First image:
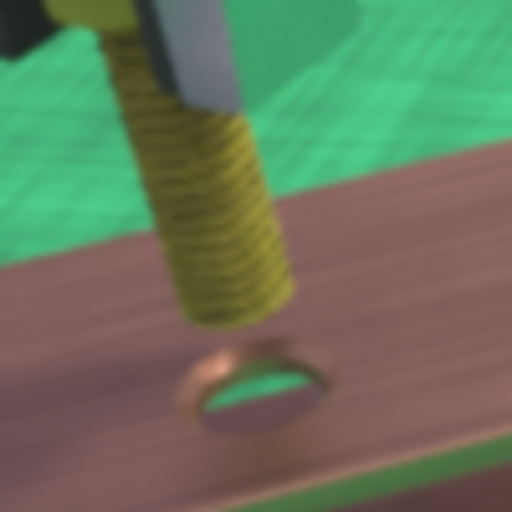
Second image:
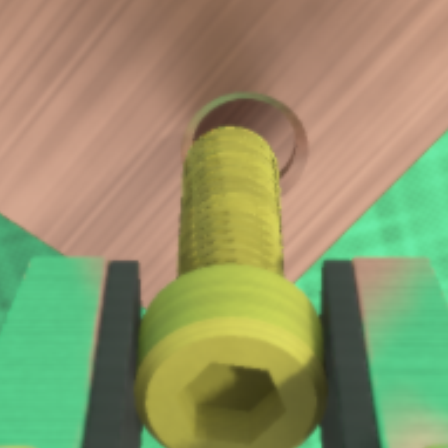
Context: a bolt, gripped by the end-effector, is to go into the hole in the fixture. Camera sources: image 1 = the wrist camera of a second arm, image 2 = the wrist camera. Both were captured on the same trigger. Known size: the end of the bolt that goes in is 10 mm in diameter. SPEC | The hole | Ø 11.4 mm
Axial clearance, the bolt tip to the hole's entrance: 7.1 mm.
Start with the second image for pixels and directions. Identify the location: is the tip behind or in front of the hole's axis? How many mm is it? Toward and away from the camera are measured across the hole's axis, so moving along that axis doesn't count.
in front, 1.9 mm
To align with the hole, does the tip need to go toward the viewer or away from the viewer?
away
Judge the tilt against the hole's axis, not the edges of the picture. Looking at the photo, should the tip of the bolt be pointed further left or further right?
It should be pointed further left.
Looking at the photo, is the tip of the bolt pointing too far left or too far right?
It's pointing too far right.
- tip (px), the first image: [237, 299]
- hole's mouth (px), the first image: [257, 385]
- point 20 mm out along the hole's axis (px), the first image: [208, 181]
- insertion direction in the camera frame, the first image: [0.13, 0.86, 0.50]
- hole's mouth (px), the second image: [244, 152]
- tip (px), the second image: [230, 167]
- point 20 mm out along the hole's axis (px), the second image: [254, 245]
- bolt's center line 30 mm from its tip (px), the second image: [231, 340]
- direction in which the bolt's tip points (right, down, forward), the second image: [-0.01, -0.61, 0.79]
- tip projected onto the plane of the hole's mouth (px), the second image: [228, 137]
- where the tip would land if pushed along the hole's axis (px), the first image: [254, 369]
